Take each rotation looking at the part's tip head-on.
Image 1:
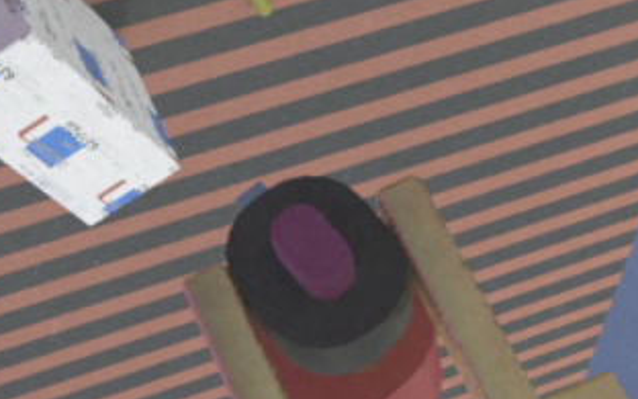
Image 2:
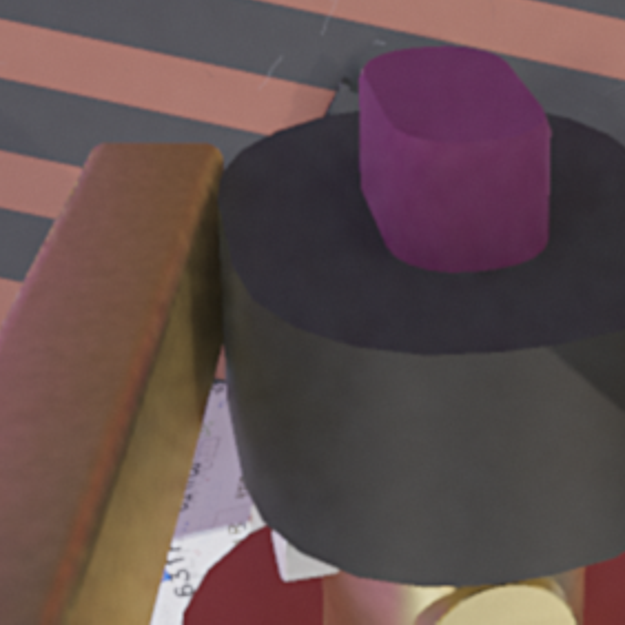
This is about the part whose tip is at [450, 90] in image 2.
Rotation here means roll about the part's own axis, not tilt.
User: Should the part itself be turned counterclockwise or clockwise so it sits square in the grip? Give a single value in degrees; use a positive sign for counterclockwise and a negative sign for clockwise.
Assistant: -14
